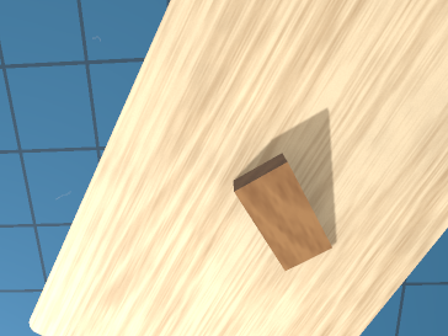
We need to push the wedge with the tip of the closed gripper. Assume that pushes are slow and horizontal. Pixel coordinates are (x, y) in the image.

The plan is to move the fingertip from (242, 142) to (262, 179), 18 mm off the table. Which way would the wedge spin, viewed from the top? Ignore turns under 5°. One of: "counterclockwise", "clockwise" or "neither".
neither
